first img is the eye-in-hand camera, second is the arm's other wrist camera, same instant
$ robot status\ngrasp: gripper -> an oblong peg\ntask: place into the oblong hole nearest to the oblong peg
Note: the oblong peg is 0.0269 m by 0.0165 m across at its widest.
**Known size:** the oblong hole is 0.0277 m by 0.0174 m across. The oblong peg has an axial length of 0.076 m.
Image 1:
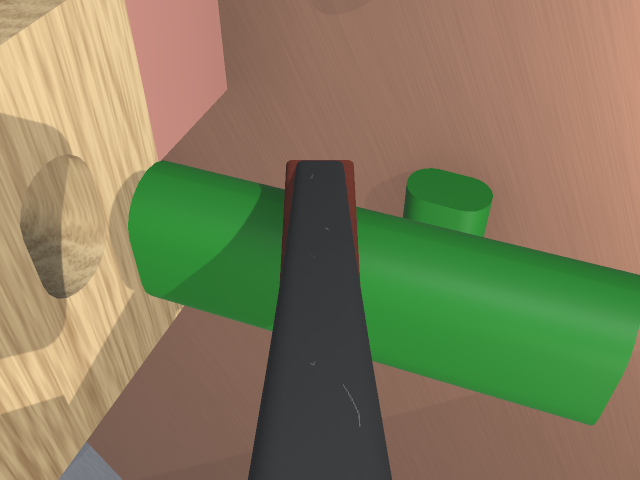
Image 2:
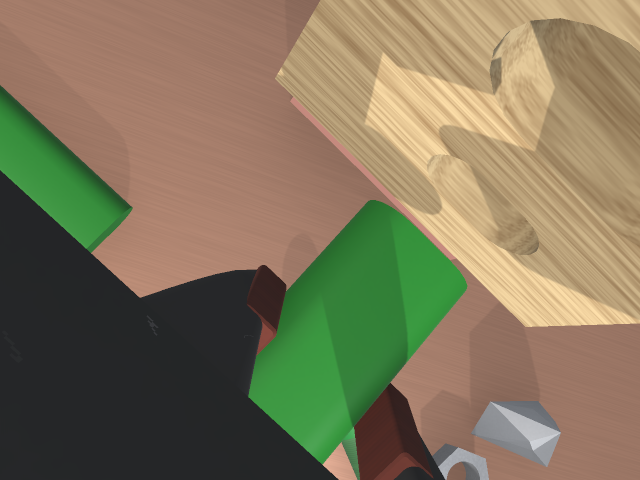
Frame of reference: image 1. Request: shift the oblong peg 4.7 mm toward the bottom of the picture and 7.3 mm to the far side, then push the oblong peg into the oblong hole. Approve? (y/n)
No. That move goes the wrong way. Tilt the oblong peg's rear end 2° toward the bottom of the picture, pivoting on its leading end. Shift the oblong peg 4.7 mm toward the bottom of the picture and 7.3 mm to the near side. Then push it straight in.
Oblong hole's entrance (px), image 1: (67, 229)
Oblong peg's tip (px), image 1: (160, 230)
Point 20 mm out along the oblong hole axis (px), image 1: (169, 263)
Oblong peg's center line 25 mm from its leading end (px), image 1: (294, 266)
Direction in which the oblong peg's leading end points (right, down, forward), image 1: [-0.94, -0.24, 0.24]
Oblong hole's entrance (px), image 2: (481, 206)
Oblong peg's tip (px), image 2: (415, 246)
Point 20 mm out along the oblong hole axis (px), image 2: (420, 279)
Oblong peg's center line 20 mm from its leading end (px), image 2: (352, 320)
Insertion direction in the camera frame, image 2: [0.64, -0.71, 0.29]
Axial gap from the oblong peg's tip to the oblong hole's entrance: 12.5 mm
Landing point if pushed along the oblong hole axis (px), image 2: (452, 203)
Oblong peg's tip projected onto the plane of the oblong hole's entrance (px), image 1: (100, 211)
